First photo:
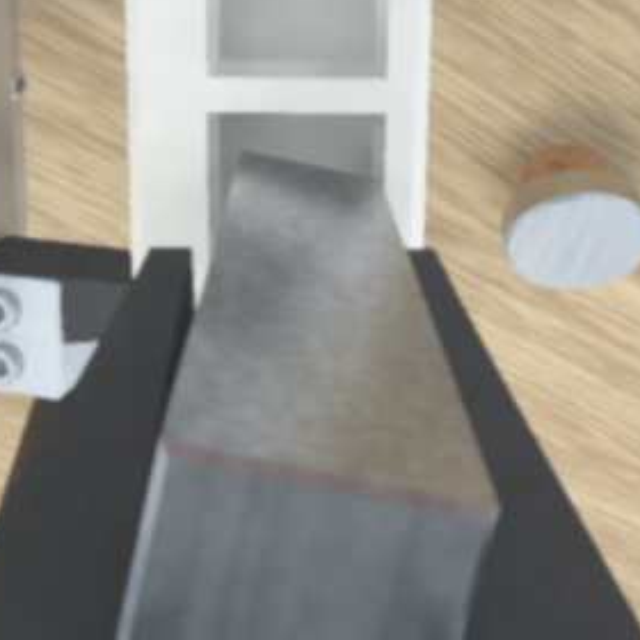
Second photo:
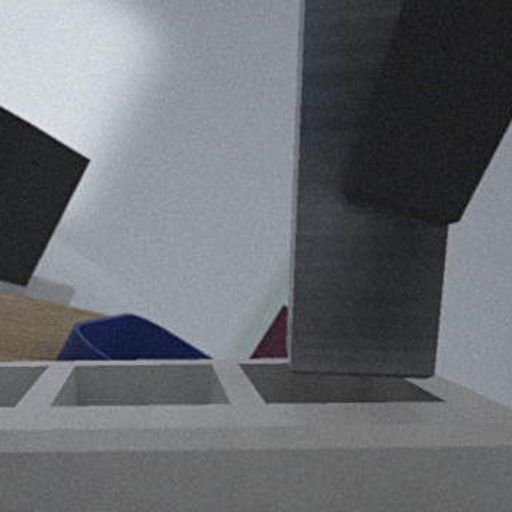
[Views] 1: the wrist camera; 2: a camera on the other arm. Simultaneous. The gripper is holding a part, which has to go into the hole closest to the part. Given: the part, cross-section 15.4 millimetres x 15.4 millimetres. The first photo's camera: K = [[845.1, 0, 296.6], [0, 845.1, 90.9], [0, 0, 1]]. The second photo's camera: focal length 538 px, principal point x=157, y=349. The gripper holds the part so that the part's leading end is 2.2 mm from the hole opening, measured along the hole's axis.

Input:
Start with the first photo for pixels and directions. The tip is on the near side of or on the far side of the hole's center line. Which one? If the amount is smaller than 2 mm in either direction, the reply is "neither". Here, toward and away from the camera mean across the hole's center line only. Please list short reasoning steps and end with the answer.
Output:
The first photo: tip at x=295, y=229, hole at x=295, y=199
The second photo: tip at x=350, y=362, hole at x=327, y=380
Let g be the gap along the axis, d the offset away from the first photo's camera, and s the offset to the right in the first photo
s ≈ 0.0 mm
In the first photo it looks 3.3 mm out along the axis: 0.29 g + 0.96 d = 3.3
In the second photo it looks 2.4 mm out along the axis: 0.97 g + 0.08 d + 0.23 s = 2.4
Solving: g = 2.2 mm, d = 2.8 mm
Final answer: Far side

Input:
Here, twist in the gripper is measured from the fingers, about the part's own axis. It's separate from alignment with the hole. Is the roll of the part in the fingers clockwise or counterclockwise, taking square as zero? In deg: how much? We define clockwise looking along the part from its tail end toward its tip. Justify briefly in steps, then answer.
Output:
Across its tip, its midline runs from x=232, y=216 to x=359, y=243
Square in the fingers, that would run from x=230, y=229 to x=360, y=230
So it's rolled about 12° clockwise
Final answer: 12 deg clockwise

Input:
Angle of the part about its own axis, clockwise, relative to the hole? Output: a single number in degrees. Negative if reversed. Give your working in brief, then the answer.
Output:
Across its tip, its midline runs from x=232, y=216 to x=359, y=243
Matched to the hole, that would run from x=230, y=229 to x=360, y=230
So it's rolled about 12° clockwise
Final answer: 12

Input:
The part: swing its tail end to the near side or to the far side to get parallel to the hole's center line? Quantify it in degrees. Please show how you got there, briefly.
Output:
Tip at x=295, y=229
50 mm back along its center line: x=293, y=546
If it were straight, that would be at x=295, y=545
The difference has a component of 0.5 px to the far side
At about 17.45 px/mm, that's 0.5 / 17.45 = 0.0 mm
Its tail end leans asin(0.0 / 50) = 0° that way
Final answer: 0 deg
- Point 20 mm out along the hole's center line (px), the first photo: x=295, y=264
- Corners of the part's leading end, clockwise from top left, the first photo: x=245, y=154, x=374, y=182, x=344, y=303, x=218, y=276
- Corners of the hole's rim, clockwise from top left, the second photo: x=237, y=363, x=374, y=362, x=447, y=401, x=265, y=404
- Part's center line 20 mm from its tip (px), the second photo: x=360, y=198
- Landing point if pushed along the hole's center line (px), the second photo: x=349, y=379
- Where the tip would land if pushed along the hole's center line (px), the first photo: x=295, y=223
